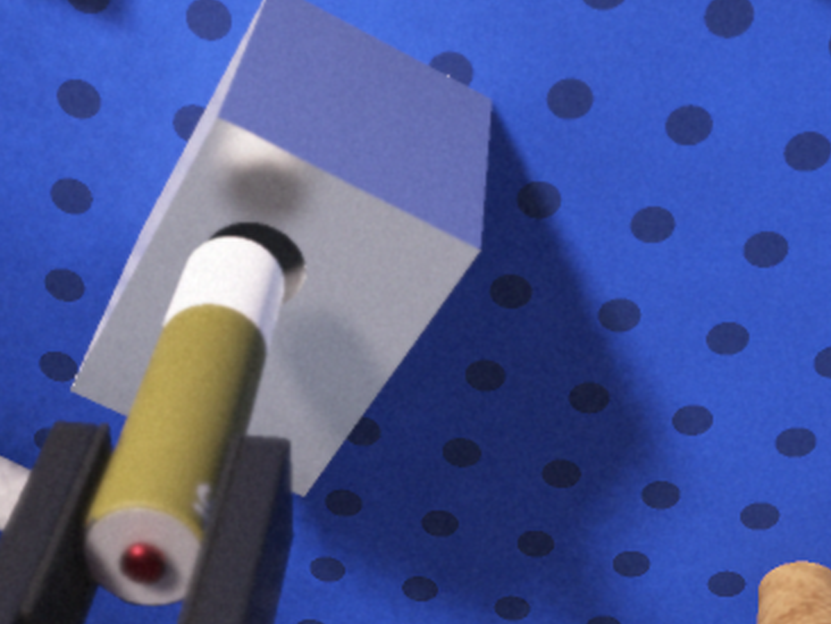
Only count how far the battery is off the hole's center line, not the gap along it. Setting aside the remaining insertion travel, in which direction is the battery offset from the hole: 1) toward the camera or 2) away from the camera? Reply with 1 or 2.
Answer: 1
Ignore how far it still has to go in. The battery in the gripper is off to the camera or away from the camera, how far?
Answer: To the camera, 4 mm.
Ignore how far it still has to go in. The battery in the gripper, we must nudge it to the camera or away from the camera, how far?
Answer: Away from the camera, 4 mm.
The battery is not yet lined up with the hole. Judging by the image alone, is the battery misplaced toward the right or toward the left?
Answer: Toward the left
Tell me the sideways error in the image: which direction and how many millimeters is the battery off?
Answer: Left, 1 mm
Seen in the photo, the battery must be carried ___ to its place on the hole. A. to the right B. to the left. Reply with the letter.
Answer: A
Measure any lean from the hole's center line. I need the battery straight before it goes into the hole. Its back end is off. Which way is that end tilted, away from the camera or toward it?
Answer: Toward the camera.
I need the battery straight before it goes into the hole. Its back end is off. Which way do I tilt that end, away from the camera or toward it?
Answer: Away from the camera.
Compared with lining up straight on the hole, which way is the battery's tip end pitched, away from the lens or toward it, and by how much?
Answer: Away from the lens, 6°
